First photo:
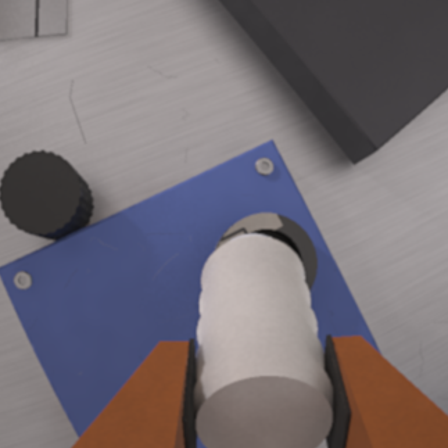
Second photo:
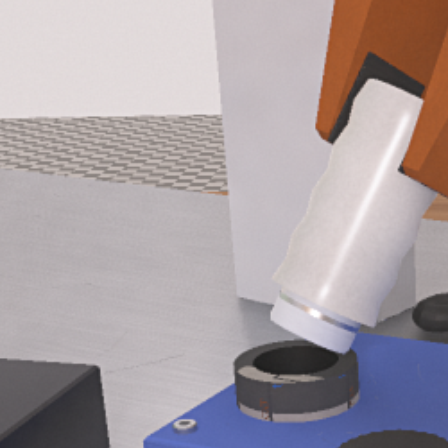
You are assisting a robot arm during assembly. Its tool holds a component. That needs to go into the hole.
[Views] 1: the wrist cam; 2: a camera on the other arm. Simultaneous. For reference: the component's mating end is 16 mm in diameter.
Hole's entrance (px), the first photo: (267, 264)
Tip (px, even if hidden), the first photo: (251, 265)
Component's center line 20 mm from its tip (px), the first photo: (256, 318)
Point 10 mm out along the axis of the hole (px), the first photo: (275, 263)
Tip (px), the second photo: (307, 335)
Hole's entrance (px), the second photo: (295, 360)
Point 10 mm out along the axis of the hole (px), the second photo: (292, 310)
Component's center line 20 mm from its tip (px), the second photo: (353, 238)
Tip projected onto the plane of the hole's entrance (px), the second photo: (309, 366)
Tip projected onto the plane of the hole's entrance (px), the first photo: (247, 265)

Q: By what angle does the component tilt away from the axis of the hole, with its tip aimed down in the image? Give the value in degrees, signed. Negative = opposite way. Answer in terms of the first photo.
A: -30.3

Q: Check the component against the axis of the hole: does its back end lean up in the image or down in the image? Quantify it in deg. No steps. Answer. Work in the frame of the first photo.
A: 30.3 deg down

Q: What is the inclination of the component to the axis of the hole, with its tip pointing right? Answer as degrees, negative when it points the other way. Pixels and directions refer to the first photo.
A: +5.2

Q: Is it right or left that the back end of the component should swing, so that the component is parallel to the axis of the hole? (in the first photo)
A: Right

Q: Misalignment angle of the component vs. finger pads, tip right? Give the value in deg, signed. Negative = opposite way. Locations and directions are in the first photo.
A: 0.0
